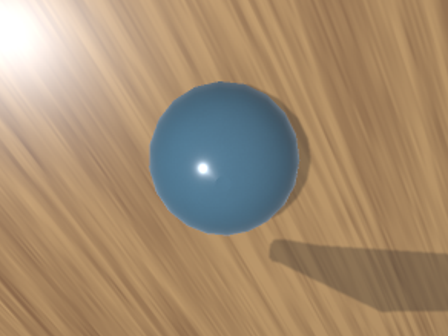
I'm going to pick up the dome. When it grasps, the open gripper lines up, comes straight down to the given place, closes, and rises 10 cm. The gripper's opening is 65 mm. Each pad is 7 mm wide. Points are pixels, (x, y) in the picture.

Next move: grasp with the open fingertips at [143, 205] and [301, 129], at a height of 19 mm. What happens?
It slips out of the fingers as they lift.
